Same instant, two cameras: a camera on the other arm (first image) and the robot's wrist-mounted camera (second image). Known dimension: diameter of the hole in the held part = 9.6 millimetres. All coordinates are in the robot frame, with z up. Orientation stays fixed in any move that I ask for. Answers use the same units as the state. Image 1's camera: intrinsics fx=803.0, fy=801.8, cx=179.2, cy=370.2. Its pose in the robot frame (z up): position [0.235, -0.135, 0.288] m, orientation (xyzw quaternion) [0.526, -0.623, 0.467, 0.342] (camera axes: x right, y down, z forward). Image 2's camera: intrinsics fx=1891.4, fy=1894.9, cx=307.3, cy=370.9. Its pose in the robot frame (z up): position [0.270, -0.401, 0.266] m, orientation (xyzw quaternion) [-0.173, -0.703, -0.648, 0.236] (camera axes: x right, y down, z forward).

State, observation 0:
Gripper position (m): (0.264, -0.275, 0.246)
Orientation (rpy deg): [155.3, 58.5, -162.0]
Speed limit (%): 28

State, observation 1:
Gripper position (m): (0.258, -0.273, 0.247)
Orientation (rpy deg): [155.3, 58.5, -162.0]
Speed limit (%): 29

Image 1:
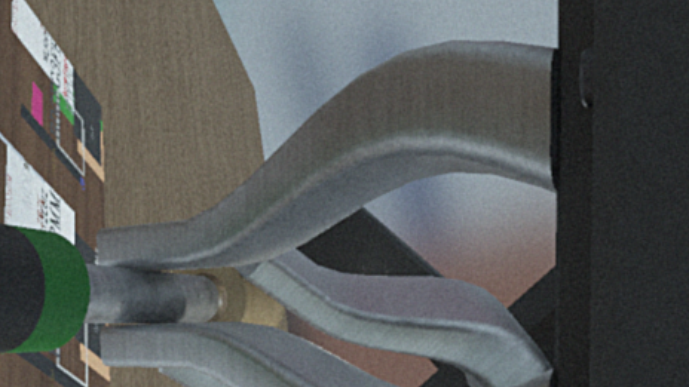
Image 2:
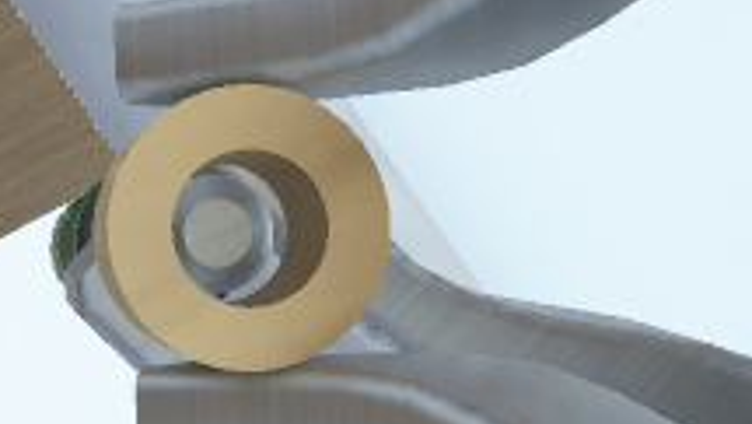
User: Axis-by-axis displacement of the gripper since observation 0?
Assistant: (-0.006, 0.002, 0.001)
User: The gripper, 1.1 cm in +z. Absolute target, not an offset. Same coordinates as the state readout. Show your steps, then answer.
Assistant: Now at (0.258, -0.273, 0.247)
Move by (0.000, 0.000, 0.011)
x: 0.258 + 0.000 = 0.258
y: -0.273 + 0.000 = -0.273
z: 0.247 + 0.011 = 0.258
So: (0.258, -0.273, 0.258)
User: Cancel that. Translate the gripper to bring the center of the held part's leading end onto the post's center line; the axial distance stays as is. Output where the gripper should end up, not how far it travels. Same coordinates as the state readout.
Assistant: (0.258, -0.273, 0.247)
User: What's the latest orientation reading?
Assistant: [155.3, 58.5, -162.0]
